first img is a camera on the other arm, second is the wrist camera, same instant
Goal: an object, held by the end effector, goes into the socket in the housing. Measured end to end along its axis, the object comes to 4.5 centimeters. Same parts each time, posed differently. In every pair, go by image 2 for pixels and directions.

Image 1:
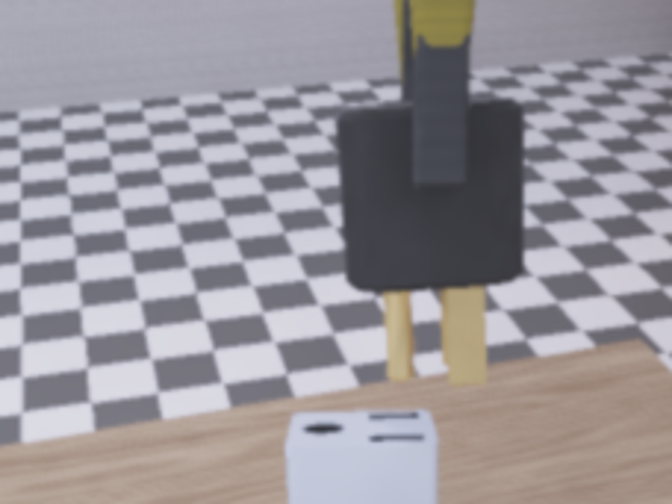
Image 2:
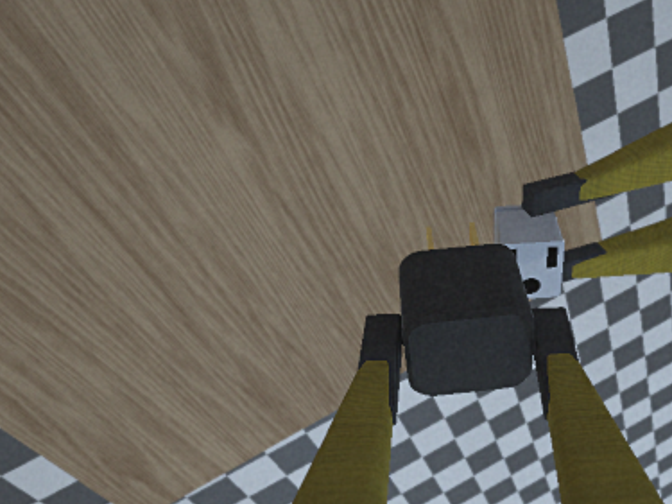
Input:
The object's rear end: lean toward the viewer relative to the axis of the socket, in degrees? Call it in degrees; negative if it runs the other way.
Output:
-3
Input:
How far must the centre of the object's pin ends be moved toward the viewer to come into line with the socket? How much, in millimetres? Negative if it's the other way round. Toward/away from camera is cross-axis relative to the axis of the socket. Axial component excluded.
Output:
-16
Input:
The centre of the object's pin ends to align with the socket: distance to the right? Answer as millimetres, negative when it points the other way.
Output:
23
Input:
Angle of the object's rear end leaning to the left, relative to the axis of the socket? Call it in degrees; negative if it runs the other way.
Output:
-3
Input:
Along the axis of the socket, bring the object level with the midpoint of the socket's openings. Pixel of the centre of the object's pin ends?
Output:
(450, 242)

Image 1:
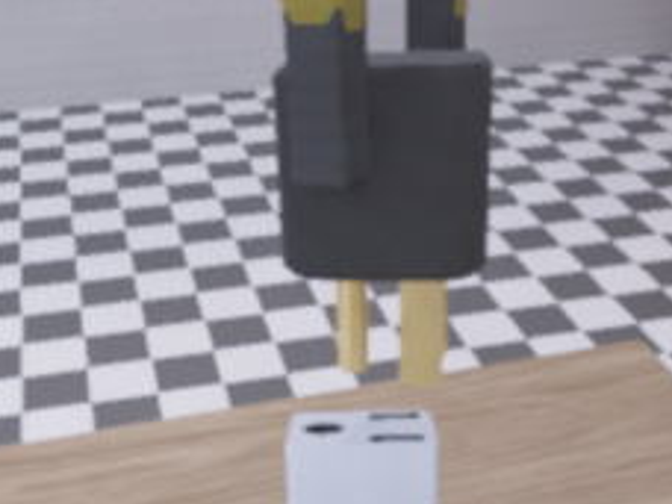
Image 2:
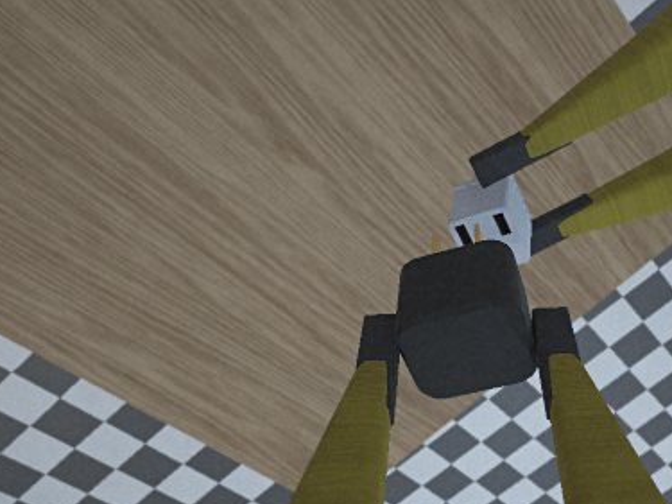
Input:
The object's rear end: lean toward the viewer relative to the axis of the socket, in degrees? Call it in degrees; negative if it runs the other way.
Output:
4
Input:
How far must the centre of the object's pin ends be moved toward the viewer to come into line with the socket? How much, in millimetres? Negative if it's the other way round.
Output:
-1
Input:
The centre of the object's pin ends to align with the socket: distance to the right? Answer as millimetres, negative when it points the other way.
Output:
8
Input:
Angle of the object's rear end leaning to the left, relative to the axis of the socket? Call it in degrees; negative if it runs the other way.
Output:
-7
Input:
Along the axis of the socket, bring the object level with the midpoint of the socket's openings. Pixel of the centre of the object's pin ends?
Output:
(465, 235)

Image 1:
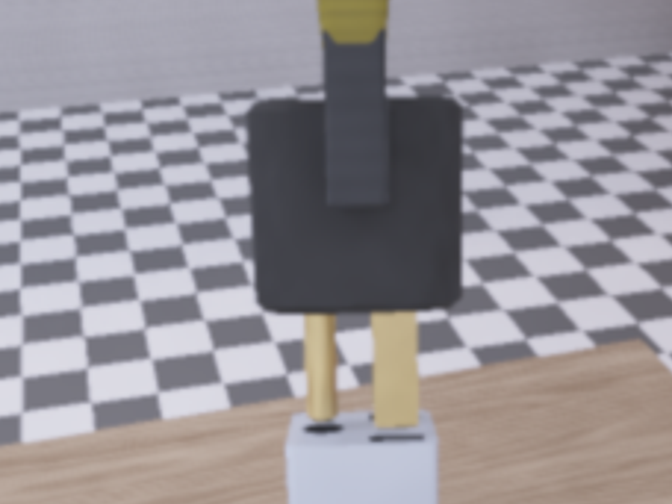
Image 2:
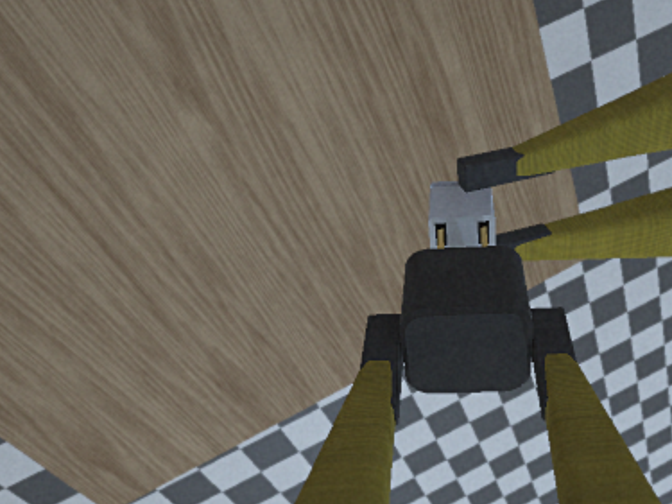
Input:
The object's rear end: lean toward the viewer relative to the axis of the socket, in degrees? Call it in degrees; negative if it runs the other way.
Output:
0
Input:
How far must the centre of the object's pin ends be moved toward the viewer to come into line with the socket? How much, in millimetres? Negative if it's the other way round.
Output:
0
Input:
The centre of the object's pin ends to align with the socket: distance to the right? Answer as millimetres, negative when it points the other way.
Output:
0
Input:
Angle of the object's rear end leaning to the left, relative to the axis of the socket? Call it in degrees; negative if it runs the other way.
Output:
0
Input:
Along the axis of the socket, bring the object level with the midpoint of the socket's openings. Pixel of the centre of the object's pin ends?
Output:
(462, 247)

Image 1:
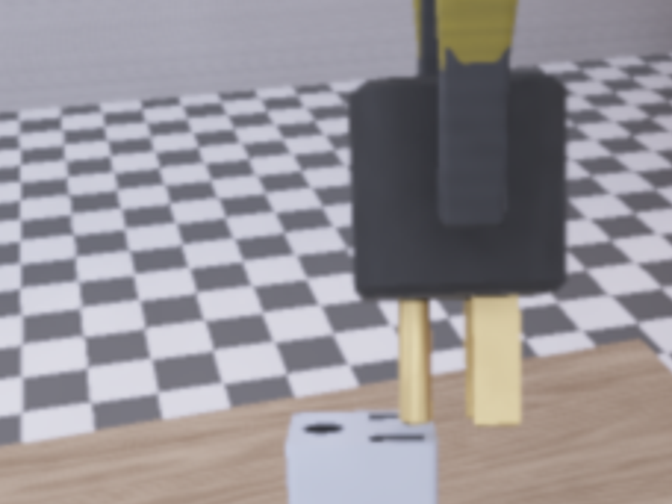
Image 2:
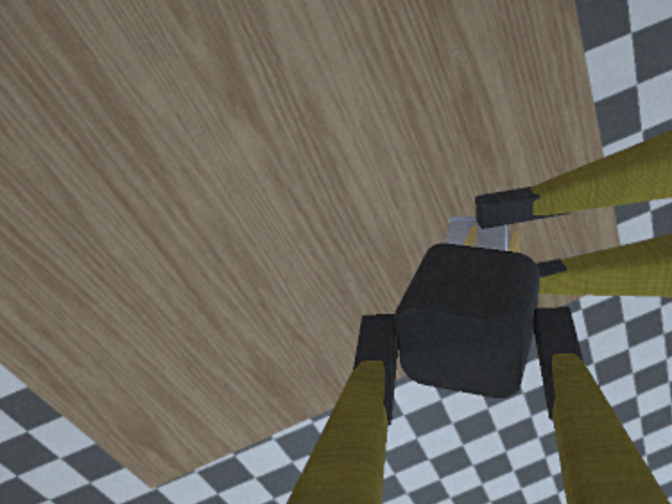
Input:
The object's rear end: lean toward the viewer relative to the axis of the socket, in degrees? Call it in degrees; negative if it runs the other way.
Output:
-1
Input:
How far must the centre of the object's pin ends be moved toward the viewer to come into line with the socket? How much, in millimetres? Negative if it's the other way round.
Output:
-14
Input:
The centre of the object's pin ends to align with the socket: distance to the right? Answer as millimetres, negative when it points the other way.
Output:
-6
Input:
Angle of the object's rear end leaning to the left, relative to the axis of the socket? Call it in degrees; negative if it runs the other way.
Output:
10
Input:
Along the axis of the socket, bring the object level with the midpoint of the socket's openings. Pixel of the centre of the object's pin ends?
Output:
(496, 246)

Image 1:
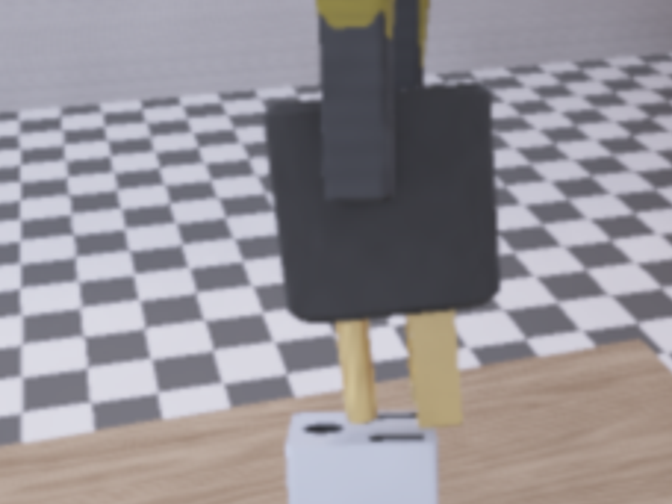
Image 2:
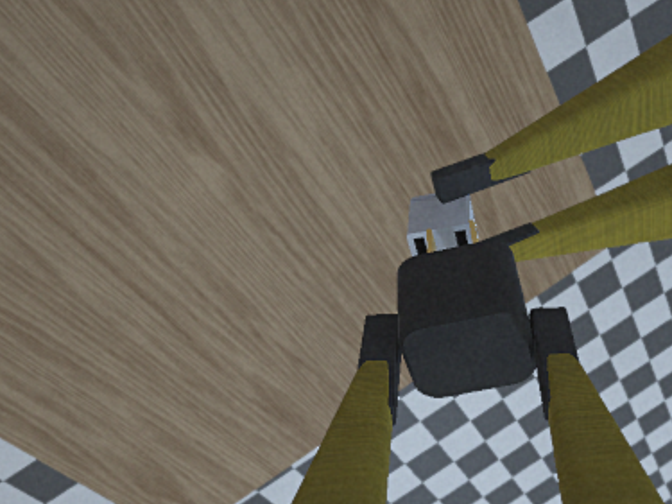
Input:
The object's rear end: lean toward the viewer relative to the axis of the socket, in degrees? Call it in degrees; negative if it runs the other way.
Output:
-4
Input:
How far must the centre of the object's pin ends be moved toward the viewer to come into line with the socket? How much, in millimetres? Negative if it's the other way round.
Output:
-7
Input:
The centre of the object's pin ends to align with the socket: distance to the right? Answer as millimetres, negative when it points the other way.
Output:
-3
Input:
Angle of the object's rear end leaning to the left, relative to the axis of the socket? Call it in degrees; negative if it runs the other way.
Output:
-4
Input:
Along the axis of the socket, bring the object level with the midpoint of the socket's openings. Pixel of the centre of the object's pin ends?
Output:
(455, 240)
